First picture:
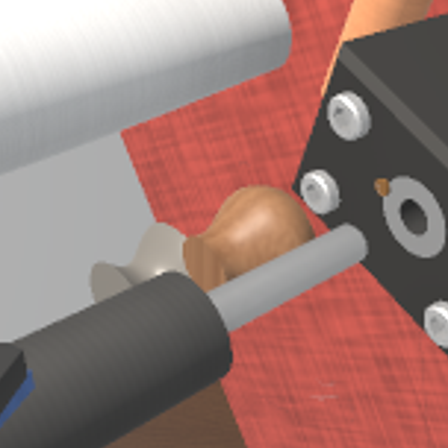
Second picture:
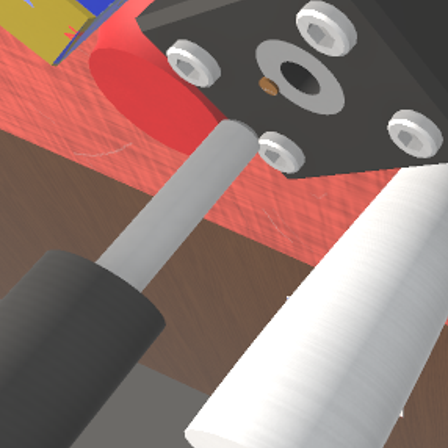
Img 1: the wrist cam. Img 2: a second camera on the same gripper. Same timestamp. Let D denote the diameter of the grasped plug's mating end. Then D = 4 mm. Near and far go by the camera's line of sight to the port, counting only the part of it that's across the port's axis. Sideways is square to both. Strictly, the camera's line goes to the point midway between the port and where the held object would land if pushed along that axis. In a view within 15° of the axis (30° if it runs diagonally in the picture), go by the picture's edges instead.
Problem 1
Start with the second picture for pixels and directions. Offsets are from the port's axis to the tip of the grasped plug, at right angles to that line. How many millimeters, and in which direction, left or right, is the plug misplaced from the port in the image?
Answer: 0.7 mm, left
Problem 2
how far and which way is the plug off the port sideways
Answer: 0.7 mm left
